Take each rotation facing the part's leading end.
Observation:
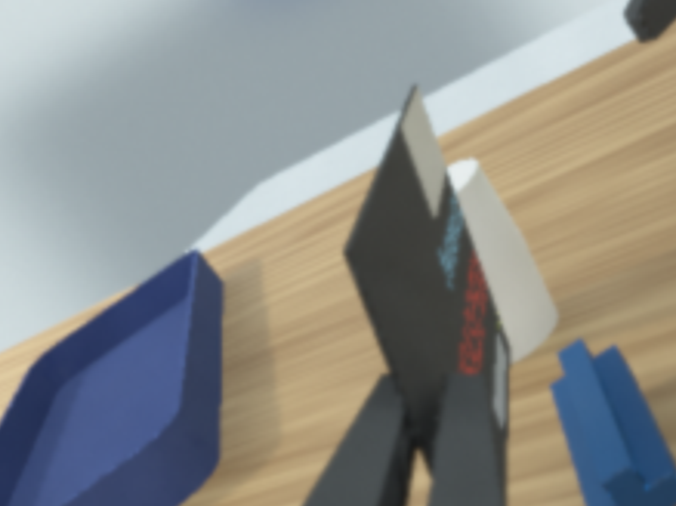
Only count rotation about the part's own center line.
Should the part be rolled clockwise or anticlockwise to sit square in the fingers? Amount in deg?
18° anticlockwise
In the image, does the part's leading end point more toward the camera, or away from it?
Away
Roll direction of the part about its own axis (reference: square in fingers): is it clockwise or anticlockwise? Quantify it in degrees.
18° clockwise
